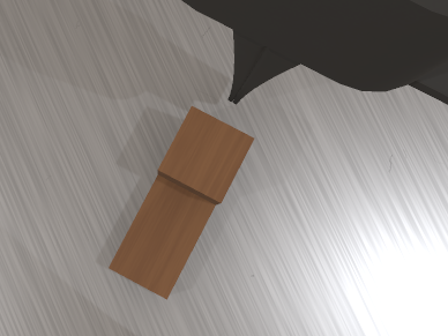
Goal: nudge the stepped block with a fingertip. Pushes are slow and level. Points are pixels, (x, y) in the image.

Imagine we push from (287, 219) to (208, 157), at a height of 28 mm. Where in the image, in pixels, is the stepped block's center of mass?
(188, 187)

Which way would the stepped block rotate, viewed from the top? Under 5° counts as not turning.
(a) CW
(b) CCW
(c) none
b
